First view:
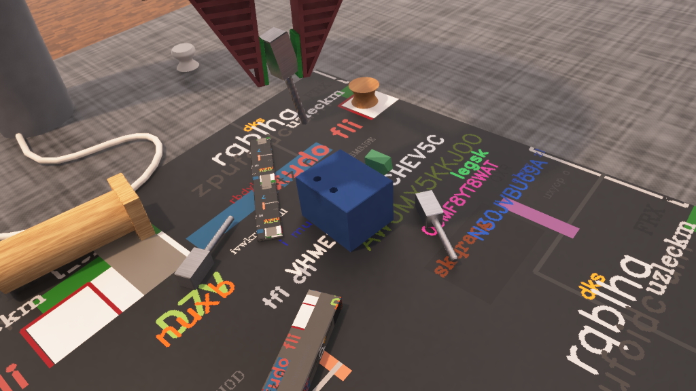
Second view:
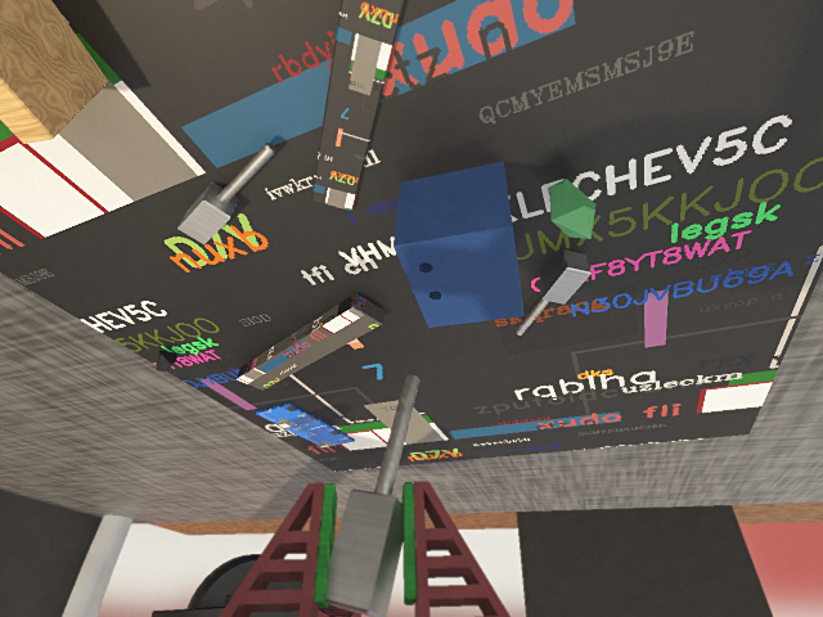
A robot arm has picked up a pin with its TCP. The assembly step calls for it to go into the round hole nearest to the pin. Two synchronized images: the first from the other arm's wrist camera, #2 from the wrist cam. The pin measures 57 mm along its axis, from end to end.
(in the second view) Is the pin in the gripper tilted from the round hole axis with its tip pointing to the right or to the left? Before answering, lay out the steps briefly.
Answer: Tip at (413, 376)
50 mm back along its center line: (362, 571)
If it were straight, that would be at (402, 577)
The difference has a component of 40.5 px to the left
At about 4.54 px/mm, that's 40.5 / 4.54 = 8.9 mm
Its back end leans asin(8.9 / 50) = 10° that way, so its tip points to the right
=> right

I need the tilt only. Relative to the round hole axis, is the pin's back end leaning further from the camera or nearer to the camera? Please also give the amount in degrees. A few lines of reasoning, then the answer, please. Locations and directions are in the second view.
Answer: If it were straight, the pin would be seen about 61° from end-on
It's seen about 61° from end-on
Its back end leans 61 - 61 = 0°
=> 0°

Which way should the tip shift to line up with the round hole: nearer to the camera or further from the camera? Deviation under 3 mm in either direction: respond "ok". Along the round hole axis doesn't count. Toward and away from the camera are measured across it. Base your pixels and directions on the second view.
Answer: ok

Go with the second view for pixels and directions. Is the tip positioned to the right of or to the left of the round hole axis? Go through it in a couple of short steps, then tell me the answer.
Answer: Tip at (413, 376), round hole at (425, 268)
Gap along the axis ≈ 43.1 mm
Pushed straight in, it lands at (418, 267)
Its miss has a component of 6.8 px to the left
Scale that way ≈ 2.86 px/mm
Offset = 6.8 / 2.86 = 2.4 mm
=> left

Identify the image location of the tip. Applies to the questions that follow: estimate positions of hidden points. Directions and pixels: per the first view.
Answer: (305, 123)

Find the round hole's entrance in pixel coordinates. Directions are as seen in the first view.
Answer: (317, 178)

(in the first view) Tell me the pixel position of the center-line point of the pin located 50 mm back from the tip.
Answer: (276, 47)

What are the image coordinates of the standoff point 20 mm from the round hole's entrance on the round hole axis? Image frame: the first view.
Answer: (313, 153)

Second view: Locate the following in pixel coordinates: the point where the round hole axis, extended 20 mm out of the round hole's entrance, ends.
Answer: (423, 313)

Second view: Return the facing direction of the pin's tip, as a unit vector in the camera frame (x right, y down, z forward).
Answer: [0.23, -0.77, 0.60]

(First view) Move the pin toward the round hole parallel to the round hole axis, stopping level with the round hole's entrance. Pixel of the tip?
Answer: (313, 179)

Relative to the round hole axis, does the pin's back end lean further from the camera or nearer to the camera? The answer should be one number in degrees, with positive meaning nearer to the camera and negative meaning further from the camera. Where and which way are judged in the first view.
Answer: +3

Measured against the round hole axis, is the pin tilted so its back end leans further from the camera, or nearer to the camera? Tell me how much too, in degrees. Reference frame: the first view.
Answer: nearer, 3°
